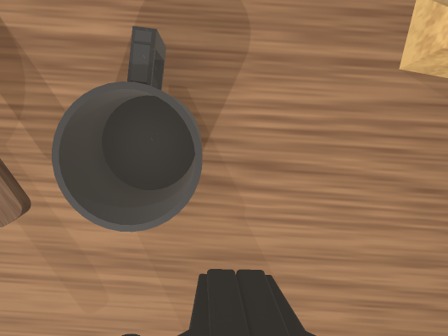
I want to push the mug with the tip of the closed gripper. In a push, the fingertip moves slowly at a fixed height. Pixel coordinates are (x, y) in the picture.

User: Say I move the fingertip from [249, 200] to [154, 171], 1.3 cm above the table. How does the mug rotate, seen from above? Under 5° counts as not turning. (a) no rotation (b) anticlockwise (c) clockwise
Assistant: c
